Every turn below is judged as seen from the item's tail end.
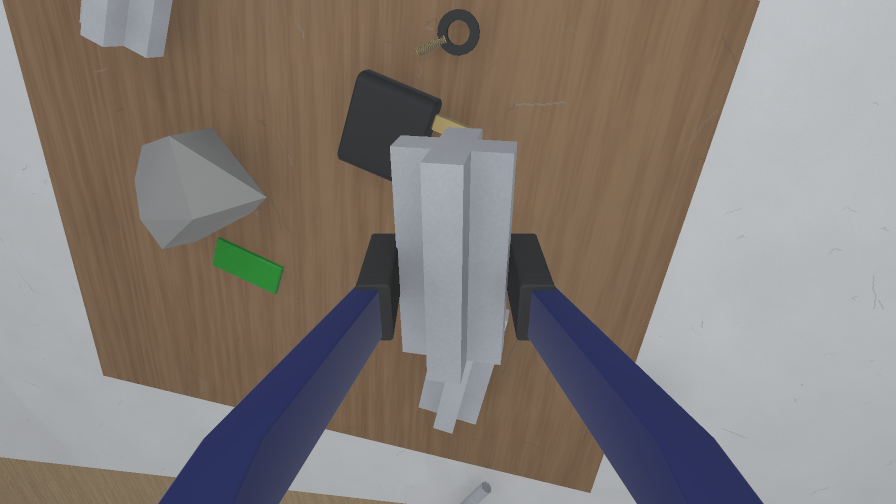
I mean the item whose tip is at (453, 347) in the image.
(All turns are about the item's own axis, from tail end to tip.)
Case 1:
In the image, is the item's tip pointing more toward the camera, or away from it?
away
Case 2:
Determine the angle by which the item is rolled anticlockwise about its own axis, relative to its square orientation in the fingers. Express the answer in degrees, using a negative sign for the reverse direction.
-11
